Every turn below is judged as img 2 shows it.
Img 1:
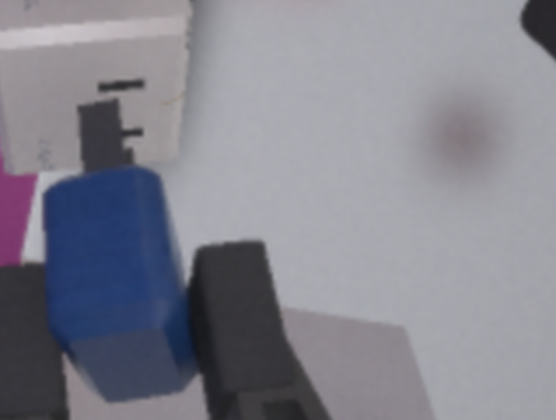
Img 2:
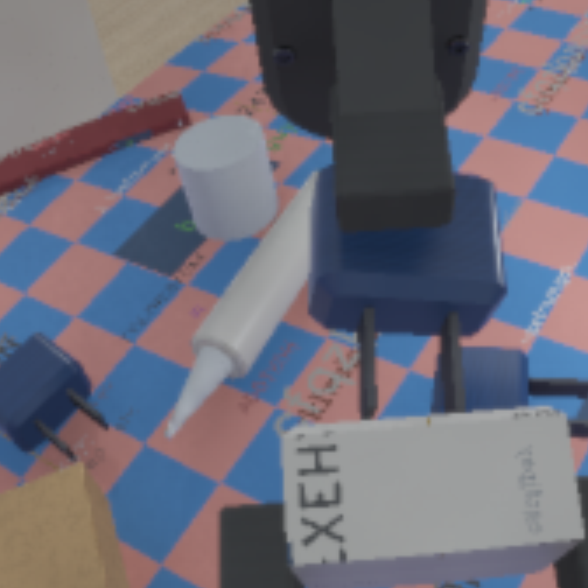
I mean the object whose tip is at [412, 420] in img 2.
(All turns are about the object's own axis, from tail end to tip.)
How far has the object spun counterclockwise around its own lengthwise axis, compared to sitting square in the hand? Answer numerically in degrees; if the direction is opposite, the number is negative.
-11.0

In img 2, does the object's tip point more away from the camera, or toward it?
Toward

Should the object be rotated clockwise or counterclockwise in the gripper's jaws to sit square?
Counterclockwise
